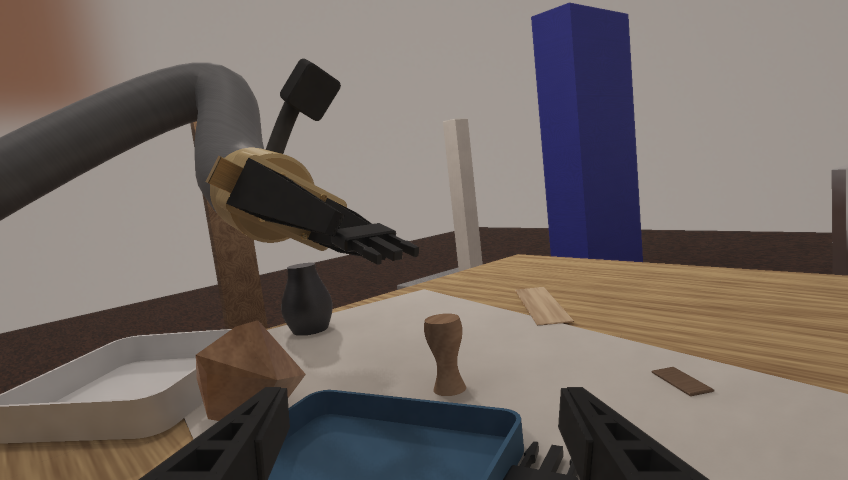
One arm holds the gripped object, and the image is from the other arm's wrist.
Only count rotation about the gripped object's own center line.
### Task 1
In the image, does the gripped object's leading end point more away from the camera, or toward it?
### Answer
Toward
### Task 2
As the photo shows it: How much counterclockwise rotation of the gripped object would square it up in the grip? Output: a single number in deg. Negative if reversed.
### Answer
-30
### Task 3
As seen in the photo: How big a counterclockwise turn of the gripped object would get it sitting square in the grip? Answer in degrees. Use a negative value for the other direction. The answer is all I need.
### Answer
-30
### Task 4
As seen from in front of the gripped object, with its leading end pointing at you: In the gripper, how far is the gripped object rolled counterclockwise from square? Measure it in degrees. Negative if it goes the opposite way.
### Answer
30
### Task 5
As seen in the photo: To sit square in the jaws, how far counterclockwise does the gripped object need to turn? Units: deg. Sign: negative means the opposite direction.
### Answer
-30
